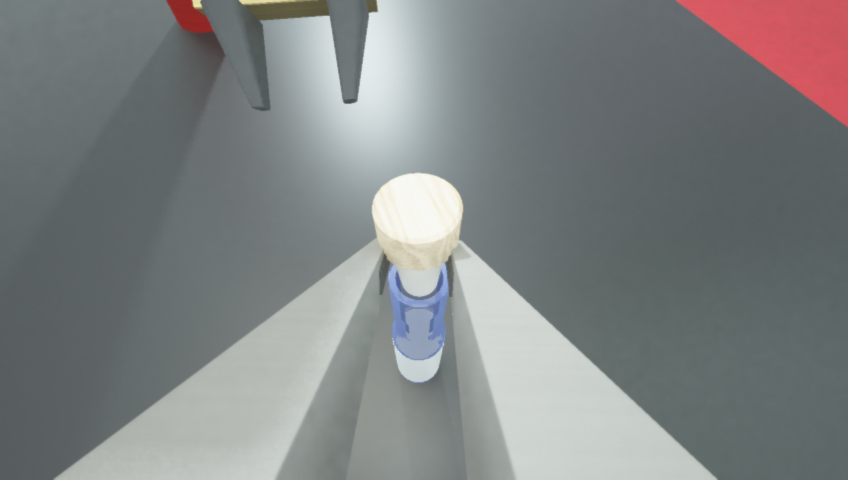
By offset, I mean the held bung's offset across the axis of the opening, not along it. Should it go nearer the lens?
No
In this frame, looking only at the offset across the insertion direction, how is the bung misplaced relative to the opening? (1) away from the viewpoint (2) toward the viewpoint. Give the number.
2
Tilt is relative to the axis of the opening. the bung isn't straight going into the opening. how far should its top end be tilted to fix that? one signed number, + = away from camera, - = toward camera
-2.1°
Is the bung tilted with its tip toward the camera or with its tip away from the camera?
It's tilted 2.1° with its tip toward the camera.
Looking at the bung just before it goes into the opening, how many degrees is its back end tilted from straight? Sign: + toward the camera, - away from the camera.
-2.1°
